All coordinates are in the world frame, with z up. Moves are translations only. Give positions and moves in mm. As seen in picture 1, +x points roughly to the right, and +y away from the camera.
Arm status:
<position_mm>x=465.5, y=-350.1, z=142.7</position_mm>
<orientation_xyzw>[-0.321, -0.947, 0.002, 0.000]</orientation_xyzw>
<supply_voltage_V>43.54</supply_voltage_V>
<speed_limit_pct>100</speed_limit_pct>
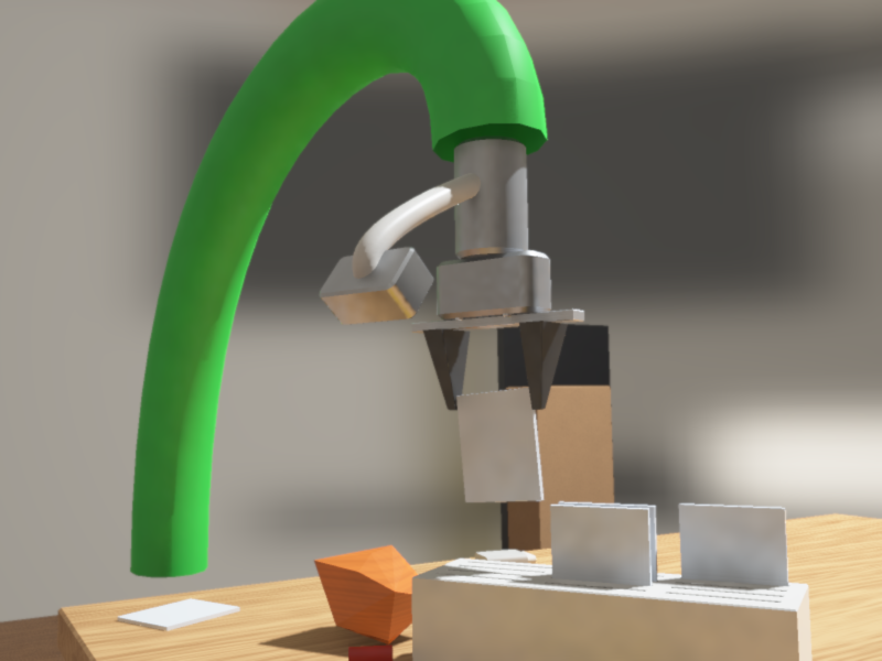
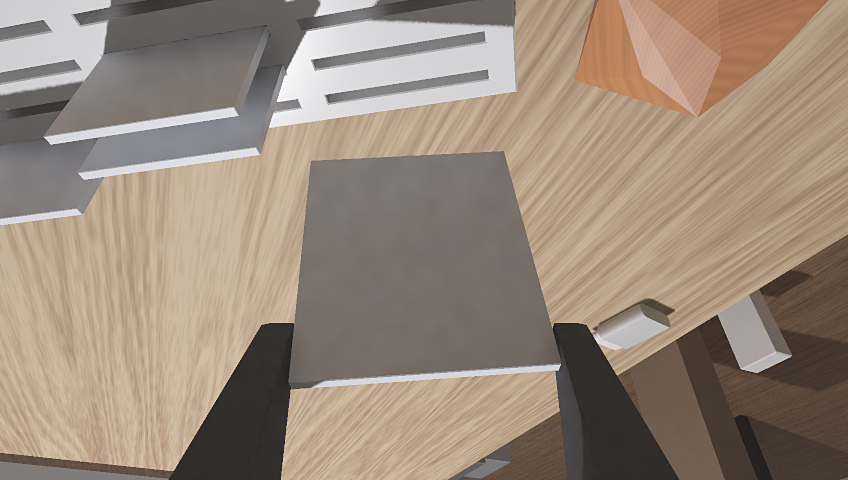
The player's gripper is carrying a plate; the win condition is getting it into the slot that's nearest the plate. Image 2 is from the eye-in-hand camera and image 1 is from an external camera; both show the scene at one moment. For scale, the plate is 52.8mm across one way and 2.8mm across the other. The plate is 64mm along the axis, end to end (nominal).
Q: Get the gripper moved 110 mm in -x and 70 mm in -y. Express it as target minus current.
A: x=-110.0, y=-70.0, z=0.0

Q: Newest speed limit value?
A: 100%
